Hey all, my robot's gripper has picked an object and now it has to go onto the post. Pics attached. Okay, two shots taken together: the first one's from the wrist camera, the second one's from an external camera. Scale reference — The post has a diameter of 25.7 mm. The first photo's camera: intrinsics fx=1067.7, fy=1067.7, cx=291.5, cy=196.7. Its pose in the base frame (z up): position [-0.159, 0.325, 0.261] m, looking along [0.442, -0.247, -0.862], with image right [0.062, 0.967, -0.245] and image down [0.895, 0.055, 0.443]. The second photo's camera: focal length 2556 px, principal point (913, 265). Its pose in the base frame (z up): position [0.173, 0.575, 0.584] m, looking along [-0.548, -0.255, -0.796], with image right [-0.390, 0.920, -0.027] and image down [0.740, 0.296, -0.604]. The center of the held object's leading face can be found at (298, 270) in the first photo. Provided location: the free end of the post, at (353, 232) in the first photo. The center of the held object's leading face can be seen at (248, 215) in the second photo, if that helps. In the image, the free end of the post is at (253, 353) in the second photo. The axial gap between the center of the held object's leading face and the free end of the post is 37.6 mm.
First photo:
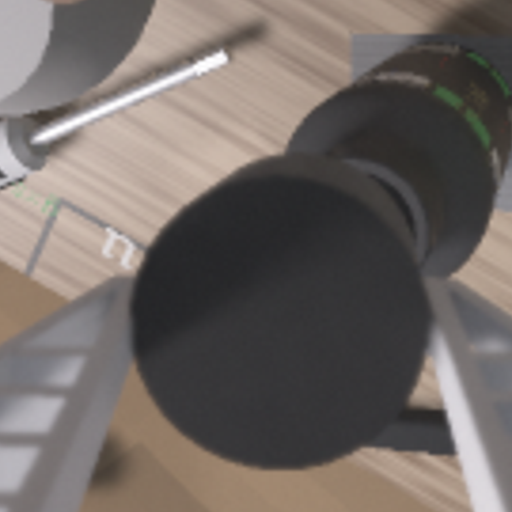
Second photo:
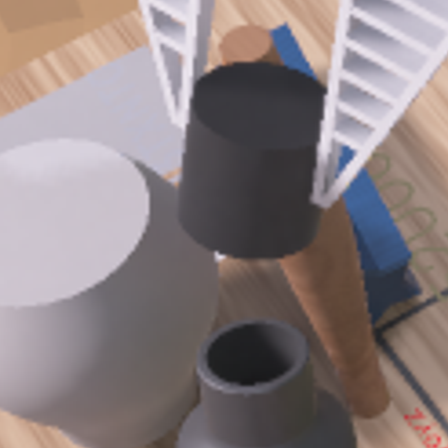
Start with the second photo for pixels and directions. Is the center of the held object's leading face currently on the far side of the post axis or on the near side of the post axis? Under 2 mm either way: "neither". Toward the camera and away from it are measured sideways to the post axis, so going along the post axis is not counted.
Far side
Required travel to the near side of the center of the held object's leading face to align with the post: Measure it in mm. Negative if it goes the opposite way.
4
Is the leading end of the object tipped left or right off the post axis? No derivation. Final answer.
Left
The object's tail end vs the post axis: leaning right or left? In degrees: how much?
13° right
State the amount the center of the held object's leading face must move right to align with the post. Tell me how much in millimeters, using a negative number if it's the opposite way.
-3
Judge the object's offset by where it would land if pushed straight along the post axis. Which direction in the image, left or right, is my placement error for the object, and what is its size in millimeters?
Right, 3 mm
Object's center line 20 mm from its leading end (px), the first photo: (286, 302)
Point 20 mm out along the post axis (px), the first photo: (326, 268)
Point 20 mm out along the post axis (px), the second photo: (243, 288)
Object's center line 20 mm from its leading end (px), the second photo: (259, 145)
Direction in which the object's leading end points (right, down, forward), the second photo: [-0.27, 0.76, 0.60]
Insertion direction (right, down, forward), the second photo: [-0.06, 0.75, 0.66]
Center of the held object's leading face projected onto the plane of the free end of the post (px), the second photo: (266, 340)
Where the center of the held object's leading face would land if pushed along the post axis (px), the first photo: (354, 201)
